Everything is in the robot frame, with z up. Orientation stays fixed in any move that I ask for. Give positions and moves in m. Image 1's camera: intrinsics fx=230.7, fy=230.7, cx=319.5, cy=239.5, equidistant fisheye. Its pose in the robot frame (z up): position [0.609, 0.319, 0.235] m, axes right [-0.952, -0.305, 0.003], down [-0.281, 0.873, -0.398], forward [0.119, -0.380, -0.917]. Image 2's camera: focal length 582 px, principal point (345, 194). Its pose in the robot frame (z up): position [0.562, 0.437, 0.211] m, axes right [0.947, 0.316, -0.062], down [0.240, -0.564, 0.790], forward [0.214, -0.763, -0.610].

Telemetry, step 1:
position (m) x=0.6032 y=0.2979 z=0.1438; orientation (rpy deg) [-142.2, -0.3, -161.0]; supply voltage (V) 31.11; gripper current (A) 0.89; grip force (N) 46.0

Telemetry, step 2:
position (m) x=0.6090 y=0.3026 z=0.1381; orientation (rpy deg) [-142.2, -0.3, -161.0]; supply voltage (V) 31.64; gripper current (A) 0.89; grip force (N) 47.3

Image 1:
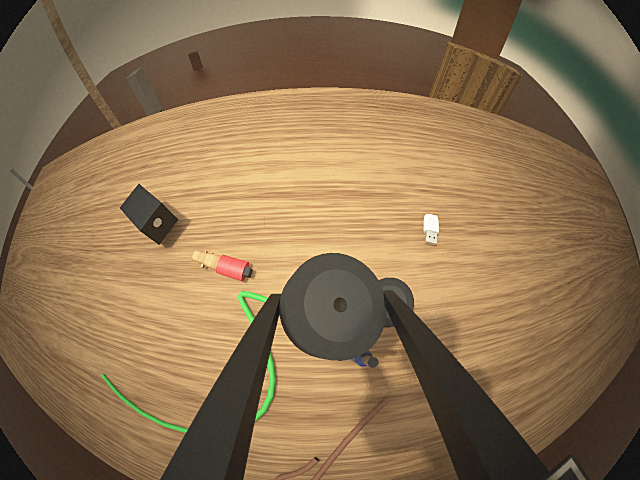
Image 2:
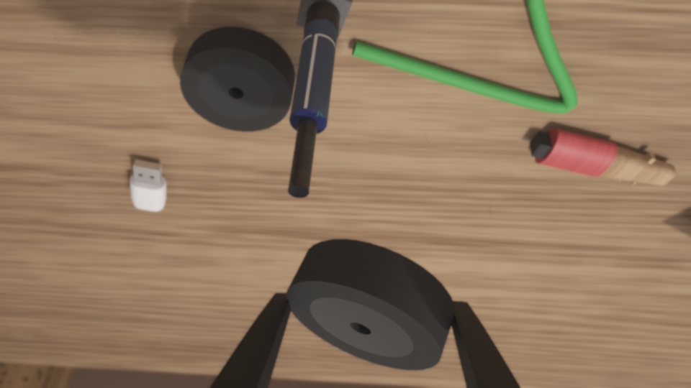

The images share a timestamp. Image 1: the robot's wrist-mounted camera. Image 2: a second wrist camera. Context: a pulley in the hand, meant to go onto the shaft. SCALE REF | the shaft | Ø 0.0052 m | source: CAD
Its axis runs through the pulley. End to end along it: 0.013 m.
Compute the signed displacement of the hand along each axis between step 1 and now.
x=0.0058 y=0.0047 z=-0.0057
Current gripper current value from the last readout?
0.89 A
